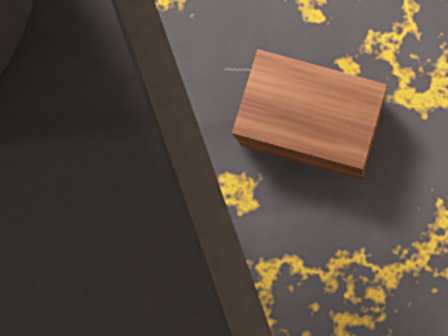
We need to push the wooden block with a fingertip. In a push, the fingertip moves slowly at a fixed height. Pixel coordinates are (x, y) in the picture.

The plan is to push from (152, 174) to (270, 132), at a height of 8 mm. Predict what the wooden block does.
It slides along with almost no turn.

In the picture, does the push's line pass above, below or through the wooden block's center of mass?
Through it

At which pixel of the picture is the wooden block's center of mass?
(311, 116)

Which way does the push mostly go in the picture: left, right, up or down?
right
